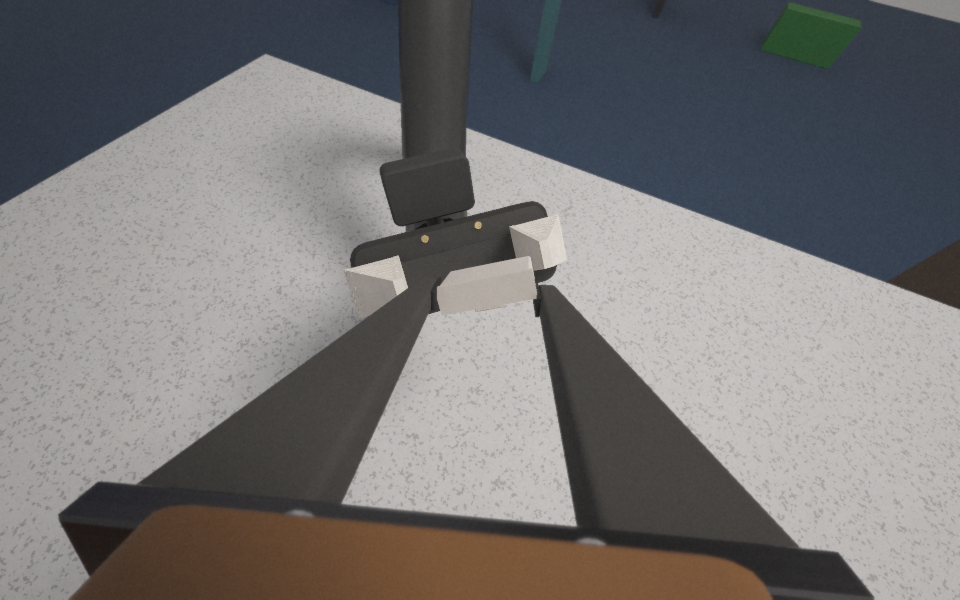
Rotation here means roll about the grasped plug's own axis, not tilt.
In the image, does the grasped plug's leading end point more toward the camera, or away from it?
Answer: Away

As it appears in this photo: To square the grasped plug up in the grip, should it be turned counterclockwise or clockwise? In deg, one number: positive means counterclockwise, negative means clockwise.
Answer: -16
